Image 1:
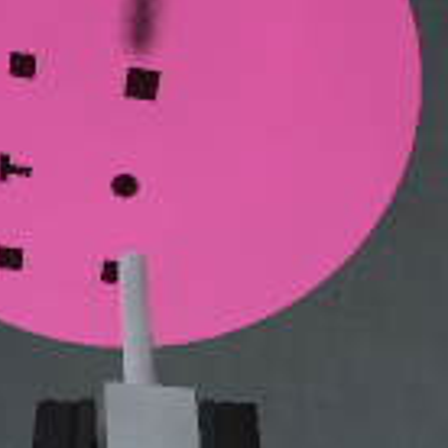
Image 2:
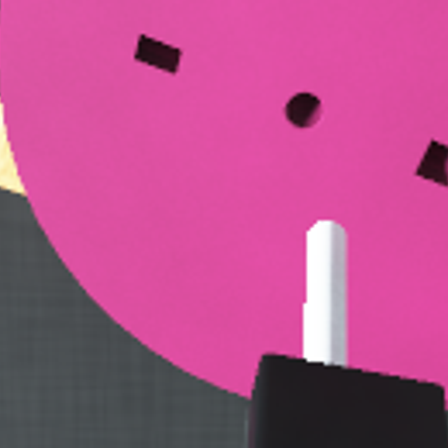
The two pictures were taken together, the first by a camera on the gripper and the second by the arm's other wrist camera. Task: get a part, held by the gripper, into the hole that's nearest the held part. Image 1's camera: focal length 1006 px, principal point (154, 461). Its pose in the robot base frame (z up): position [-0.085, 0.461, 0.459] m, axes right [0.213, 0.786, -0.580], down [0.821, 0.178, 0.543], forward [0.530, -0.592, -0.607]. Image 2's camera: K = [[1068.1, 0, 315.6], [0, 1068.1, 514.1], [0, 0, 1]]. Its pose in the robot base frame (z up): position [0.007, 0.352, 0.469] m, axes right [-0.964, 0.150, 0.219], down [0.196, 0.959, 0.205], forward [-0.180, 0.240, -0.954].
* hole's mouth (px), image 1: (124, 185)
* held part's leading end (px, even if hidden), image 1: (131, 260)
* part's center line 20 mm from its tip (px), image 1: (137, 338)
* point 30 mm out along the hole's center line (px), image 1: (121, 285)
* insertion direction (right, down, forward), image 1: [0.00, -0.75, 0.66]
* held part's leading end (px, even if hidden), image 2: (327, 235)
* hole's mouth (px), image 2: (305, 111)
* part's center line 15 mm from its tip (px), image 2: (326, 313)
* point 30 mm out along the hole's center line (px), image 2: (303, 228)
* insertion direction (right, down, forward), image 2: [0.00, -0.72, 0.69]
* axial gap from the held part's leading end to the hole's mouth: 27.4 mm
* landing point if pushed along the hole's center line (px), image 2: (325, 128)
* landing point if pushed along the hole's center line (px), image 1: (134, 170)
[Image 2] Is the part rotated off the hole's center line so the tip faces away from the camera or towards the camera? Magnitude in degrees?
3 deg towards
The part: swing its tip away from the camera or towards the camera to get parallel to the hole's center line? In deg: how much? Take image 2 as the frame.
3 deg away
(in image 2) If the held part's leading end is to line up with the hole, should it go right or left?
left
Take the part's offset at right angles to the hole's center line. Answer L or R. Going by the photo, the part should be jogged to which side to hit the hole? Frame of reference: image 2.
L
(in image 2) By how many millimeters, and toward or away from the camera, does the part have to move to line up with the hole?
2.5 mm toward the camera.
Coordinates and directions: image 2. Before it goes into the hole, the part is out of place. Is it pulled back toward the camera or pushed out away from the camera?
Pushed out
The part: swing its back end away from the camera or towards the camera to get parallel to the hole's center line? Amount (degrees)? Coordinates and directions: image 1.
0 deg
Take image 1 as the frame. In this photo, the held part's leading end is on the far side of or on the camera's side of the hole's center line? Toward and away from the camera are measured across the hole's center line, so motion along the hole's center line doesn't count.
camera's side
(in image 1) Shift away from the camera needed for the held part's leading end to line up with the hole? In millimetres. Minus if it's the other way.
+3.4
